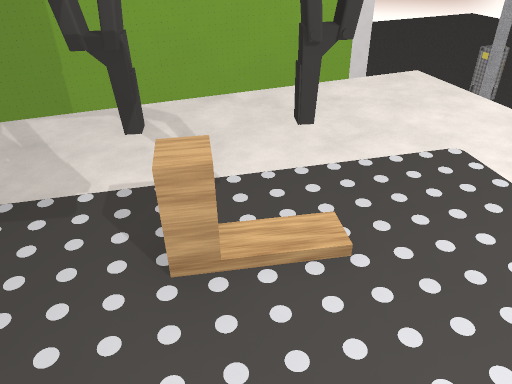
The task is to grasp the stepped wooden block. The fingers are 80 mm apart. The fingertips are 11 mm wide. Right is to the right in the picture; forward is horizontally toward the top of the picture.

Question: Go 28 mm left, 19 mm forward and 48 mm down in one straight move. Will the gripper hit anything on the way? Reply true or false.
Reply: false
